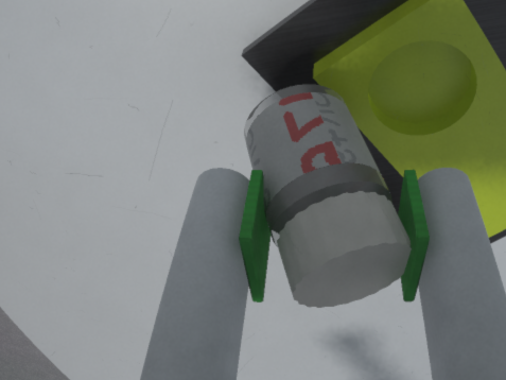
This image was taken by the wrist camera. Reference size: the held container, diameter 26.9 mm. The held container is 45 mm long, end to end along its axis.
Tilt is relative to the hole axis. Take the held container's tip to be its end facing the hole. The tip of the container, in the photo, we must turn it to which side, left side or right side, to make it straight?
right
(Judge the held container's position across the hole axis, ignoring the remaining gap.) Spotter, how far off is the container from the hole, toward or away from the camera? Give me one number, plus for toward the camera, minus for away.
-1 mm
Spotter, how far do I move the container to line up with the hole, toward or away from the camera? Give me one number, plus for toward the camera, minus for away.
+1 mm
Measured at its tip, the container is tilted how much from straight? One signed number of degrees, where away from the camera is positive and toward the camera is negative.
-12°
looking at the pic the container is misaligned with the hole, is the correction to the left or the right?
to the right
